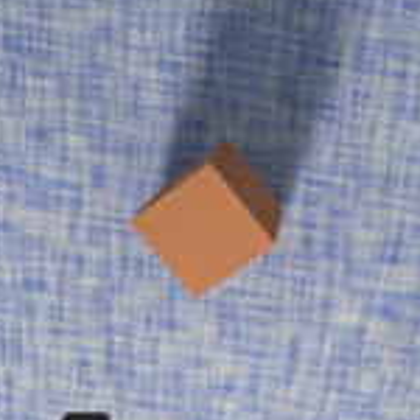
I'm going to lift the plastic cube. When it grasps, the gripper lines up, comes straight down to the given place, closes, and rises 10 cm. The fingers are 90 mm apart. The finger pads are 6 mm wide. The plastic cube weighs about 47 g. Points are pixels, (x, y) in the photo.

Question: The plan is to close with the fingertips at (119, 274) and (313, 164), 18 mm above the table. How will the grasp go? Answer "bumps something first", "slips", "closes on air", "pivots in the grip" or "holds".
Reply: holds
